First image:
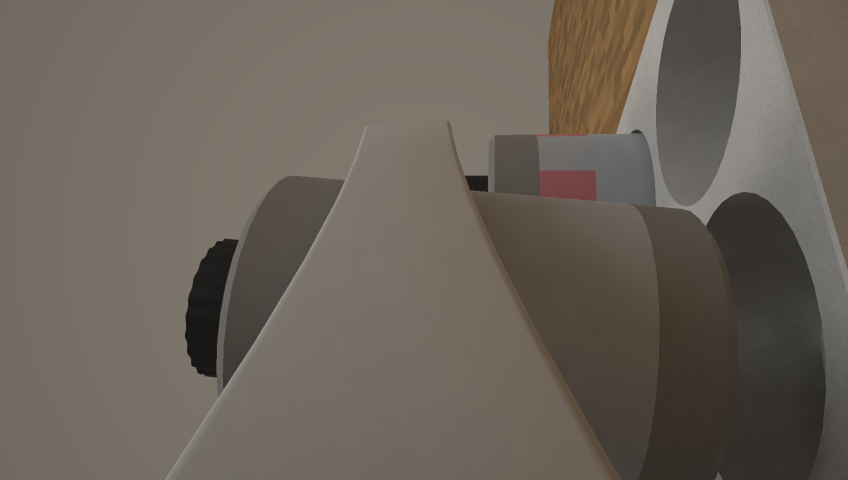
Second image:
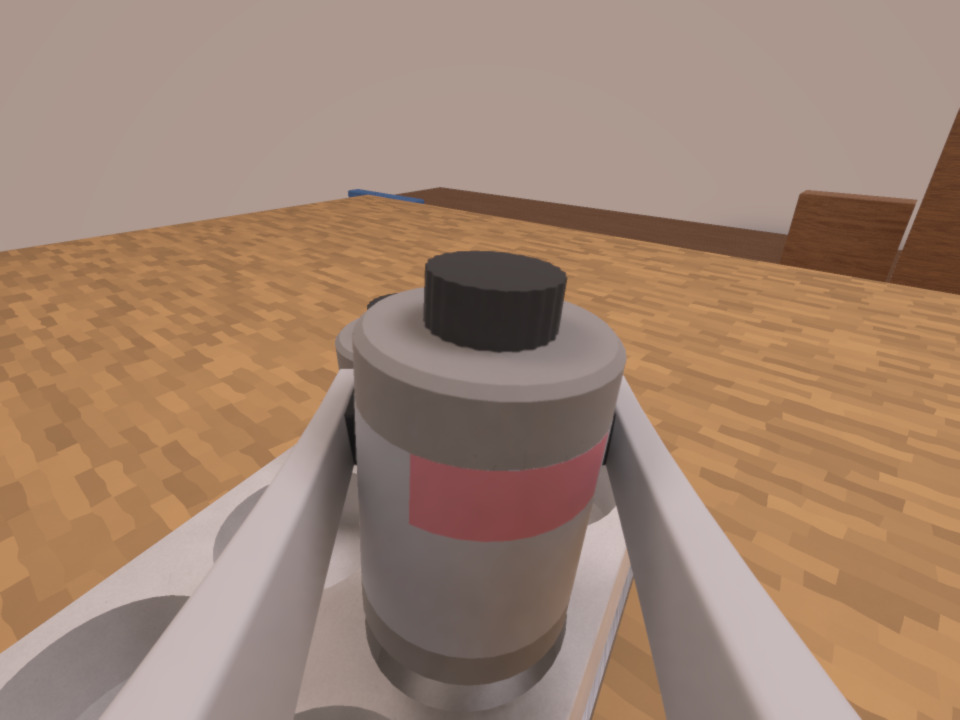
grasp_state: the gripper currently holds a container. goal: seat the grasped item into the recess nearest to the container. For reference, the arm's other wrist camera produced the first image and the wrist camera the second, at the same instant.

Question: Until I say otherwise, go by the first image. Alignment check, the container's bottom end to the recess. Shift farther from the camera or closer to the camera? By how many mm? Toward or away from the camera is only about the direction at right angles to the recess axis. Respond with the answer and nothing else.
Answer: farther, 2.7 mm
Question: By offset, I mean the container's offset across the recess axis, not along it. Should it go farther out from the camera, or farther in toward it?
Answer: Farther out from the camera, 2.7 mm.
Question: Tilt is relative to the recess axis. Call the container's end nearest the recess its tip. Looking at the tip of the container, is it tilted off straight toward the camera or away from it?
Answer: Away
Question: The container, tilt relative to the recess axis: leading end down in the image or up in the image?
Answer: down
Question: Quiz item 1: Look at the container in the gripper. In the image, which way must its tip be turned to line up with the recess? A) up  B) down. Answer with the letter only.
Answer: A
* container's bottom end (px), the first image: [675, 356]
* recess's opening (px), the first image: [738, 345]
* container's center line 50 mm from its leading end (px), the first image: [420, 328]
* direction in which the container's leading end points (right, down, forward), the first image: [0.99, 0.09, -0.10]
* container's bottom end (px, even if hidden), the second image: [465, 585]
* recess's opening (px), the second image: [466, 603]
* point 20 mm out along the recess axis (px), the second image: [465, 556]
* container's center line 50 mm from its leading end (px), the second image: [479, 441]
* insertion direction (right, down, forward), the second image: [0.00, 0.89, 0.46]
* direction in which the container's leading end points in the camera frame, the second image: [-0.08, 0.89, 0.44]
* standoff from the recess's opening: 12.7 mm
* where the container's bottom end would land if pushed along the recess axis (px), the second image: [466, 614]
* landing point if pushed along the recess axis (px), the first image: [745, 359]
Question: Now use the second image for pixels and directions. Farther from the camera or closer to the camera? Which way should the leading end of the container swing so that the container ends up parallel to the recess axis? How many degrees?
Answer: farther, 1 degree
